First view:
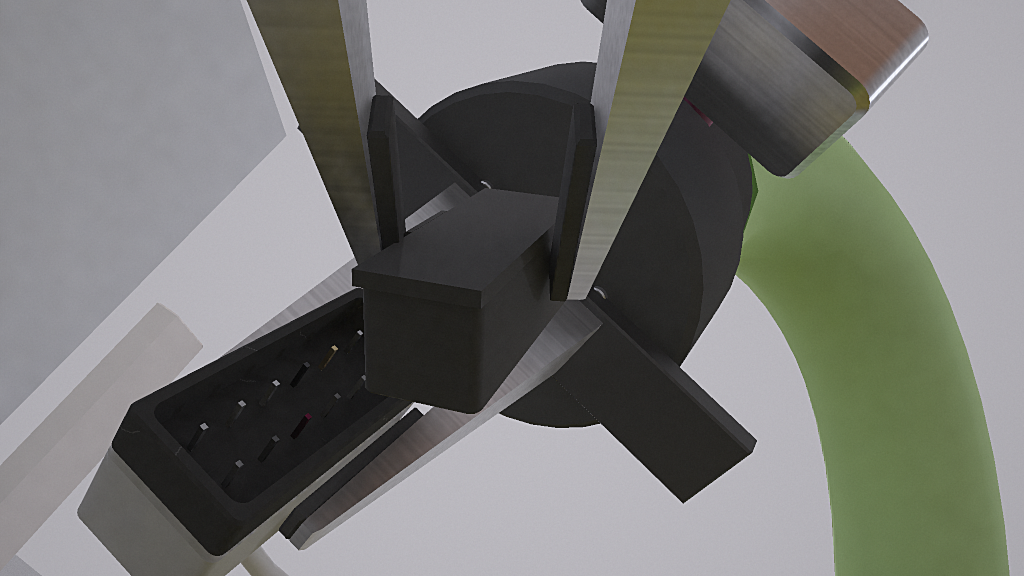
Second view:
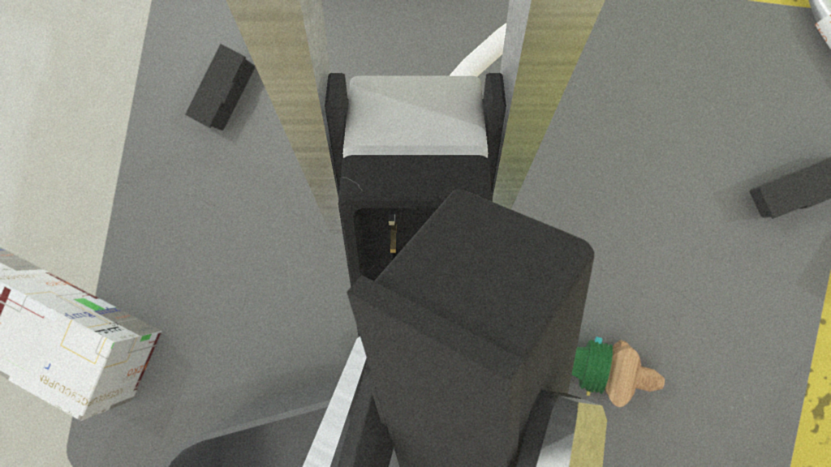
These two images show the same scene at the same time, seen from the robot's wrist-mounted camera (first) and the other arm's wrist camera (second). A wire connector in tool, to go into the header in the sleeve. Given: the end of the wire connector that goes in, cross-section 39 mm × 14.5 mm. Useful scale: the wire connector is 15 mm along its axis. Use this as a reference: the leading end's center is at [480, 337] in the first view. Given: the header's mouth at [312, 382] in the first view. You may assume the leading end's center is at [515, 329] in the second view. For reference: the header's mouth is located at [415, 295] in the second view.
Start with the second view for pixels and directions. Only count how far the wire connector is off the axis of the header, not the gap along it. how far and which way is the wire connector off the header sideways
12 mm right
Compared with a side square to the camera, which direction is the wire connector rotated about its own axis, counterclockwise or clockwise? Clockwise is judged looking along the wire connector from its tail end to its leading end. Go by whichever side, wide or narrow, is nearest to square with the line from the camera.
Counterclockwise
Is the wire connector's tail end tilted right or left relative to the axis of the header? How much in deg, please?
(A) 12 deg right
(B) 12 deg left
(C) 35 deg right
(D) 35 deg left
D
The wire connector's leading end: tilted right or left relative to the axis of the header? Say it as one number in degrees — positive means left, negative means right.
-35
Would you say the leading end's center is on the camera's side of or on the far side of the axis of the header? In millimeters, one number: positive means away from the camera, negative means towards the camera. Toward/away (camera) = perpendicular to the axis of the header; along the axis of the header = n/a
-14
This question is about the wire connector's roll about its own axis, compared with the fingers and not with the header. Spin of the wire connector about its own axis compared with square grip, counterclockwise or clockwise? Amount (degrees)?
Clockwise, 21 deg
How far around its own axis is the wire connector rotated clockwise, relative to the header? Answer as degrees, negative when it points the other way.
-7
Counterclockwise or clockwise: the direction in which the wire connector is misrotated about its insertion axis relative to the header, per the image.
counterclockwise
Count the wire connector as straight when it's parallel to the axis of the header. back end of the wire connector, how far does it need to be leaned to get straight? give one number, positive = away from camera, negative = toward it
+3°
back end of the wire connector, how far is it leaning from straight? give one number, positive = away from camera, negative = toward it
-3°
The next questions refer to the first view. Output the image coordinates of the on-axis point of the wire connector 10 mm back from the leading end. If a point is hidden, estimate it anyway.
[482, 268]
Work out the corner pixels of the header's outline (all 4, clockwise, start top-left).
[147, 409], [362, 294], [432, 363], [240, 509]
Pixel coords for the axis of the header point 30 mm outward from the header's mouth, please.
[425, 221]
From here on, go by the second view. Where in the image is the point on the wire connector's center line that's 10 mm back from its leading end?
[468, 399]
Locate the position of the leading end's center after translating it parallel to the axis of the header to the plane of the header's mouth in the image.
[505, 234]
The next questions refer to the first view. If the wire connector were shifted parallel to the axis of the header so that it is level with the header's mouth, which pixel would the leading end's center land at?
[431, 395]
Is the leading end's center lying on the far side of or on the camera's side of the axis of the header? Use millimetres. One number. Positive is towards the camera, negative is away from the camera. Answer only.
-12
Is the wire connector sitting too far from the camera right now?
Yes
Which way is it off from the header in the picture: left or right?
Right
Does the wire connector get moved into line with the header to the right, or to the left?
left
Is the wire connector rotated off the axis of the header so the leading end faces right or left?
Right
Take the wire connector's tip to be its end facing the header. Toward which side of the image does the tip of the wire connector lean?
Right
